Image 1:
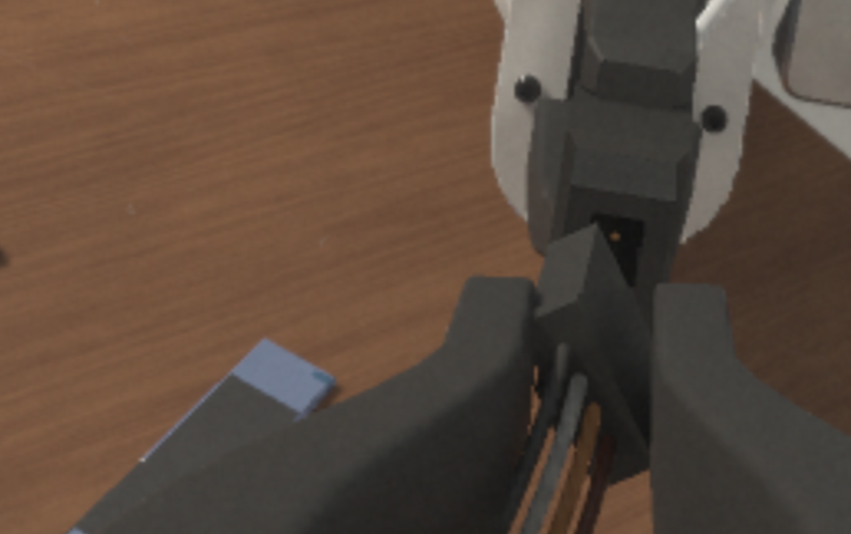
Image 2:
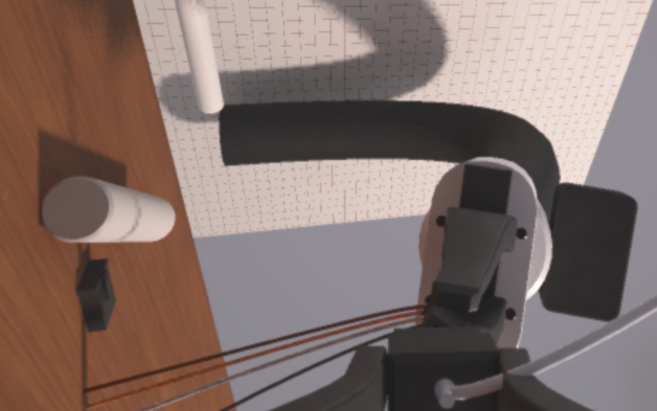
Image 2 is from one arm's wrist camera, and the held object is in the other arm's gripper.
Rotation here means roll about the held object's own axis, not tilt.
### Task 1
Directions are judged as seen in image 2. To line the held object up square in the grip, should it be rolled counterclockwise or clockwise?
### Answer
counterclockwise
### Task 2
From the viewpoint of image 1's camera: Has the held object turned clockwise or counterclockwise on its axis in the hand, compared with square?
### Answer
counterclockwise
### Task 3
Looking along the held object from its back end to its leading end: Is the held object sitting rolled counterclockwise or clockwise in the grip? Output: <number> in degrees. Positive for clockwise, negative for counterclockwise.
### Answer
-27
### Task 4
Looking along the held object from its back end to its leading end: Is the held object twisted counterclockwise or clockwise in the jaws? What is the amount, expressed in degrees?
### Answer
27° counterclockwise
